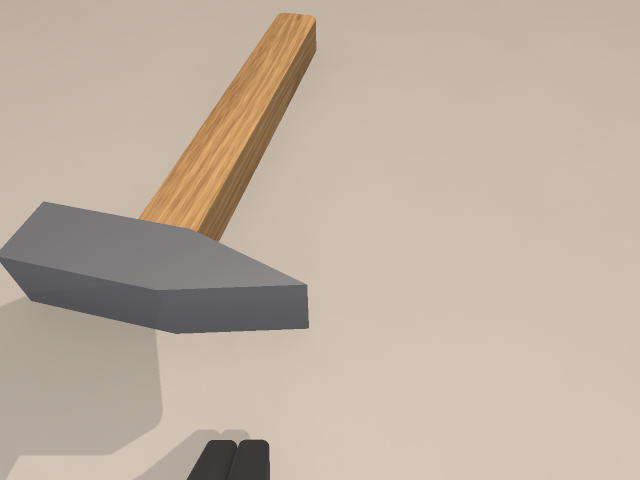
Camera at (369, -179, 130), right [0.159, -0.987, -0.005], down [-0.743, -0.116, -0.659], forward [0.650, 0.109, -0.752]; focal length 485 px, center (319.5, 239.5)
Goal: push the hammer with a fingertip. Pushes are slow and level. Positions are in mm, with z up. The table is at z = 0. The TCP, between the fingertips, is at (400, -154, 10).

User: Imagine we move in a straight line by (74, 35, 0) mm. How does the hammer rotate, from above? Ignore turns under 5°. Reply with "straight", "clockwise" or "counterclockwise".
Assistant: counterclockwise

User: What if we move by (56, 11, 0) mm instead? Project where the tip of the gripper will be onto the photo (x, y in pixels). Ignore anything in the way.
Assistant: (251, 273)

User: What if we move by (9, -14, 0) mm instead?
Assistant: (303, 439)
